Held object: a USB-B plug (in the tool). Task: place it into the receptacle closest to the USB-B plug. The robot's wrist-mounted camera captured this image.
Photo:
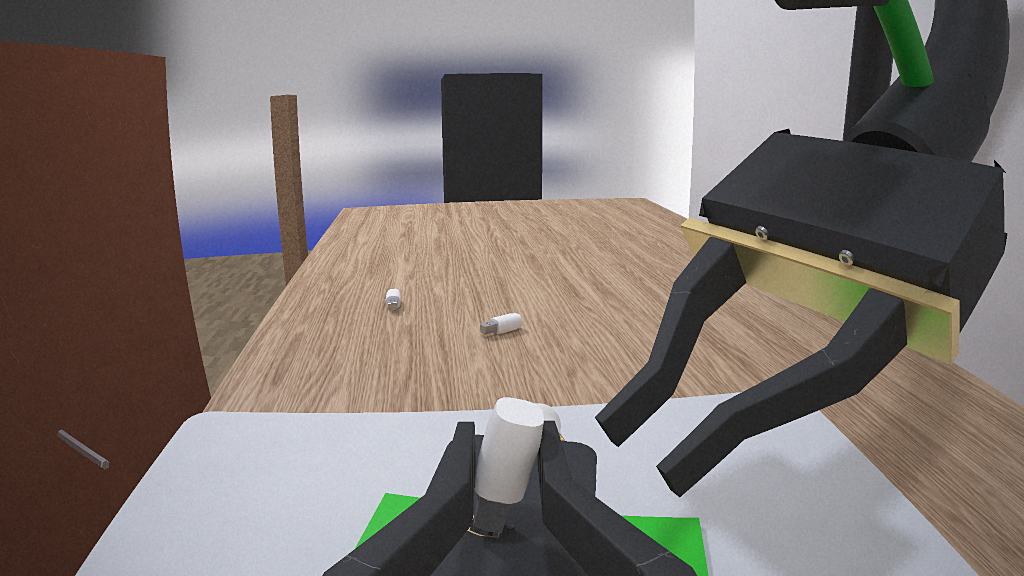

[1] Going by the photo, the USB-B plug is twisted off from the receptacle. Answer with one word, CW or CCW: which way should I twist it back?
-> CW

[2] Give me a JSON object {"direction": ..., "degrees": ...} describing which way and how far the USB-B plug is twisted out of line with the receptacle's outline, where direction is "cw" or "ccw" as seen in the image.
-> {"direction": "ccw", "degrees": 10}

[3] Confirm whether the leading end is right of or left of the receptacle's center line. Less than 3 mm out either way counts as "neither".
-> neither

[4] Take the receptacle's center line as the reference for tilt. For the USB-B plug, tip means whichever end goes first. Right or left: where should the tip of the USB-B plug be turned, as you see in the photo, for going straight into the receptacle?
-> right

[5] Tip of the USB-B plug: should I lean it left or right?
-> Right.

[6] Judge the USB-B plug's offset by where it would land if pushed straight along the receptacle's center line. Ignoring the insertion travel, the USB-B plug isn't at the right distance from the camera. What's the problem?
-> It's too close to the camera.

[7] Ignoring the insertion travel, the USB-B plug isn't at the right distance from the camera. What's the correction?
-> Move it farther from the camera.
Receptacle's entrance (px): [485, 524]
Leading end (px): [487, 521]
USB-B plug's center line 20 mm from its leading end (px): [505, 461]
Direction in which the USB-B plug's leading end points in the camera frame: [-0.24, 0.93, 0.29]
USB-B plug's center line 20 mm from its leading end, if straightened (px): [485, 460]
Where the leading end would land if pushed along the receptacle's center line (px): [487, 529]
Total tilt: 14°
